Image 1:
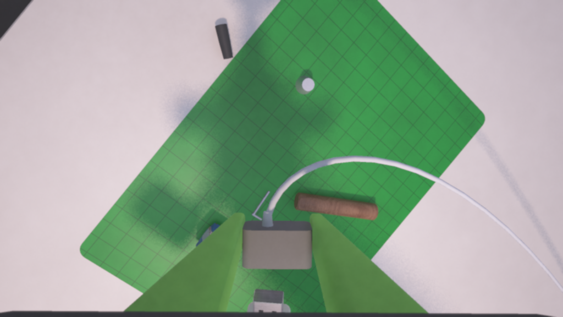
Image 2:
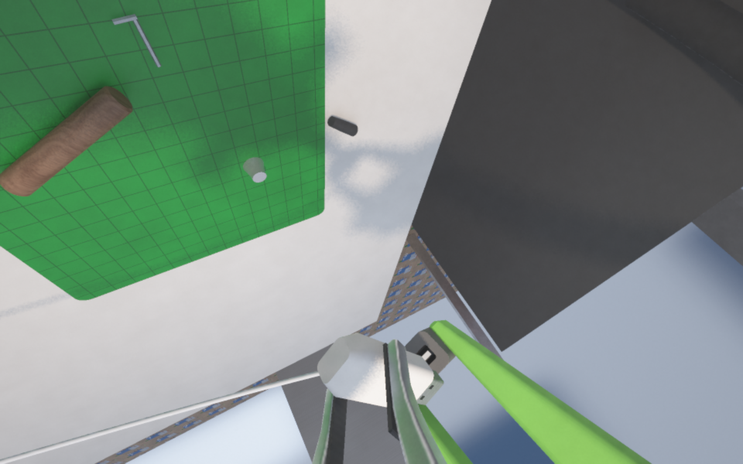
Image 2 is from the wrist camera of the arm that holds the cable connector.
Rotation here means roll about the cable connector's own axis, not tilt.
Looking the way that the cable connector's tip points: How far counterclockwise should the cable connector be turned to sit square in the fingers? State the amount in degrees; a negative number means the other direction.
-13

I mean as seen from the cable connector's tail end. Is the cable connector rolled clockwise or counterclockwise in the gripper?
Counterclockwise

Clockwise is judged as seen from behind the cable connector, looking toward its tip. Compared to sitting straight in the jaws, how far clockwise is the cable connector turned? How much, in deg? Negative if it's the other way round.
-13

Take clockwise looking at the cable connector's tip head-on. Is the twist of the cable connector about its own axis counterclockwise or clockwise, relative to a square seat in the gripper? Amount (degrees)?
13 degrees clockwise
